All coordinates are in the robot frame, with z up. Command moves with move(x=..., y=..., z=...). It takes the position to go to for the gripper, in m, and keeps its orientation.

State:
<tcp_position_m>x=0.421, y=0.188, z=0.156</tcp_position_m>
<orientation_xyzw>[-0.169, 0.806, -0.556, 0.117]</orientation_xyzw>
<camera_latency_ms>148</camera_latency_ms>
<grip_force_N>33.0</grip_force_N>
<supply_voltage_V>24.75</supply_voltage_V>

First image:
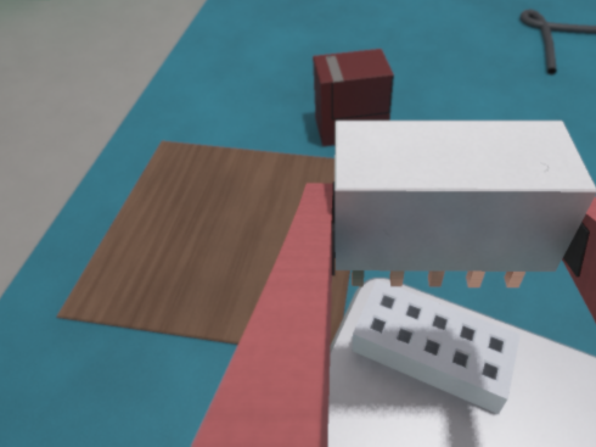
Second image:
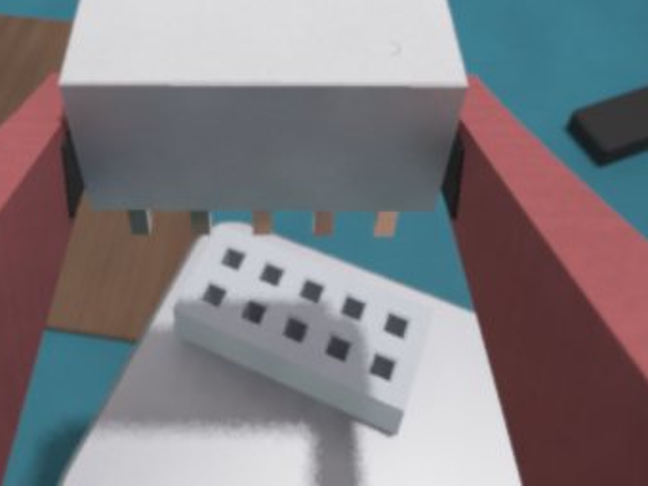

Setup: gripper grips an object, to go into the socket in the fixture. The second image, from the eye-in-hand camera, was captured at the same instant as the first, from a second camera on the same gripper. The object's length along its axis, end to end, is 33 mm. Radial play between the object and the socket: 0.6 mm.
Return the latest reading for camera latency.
148 ms

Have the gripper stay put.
move(x=0.421, y=0.188, z=0.156)
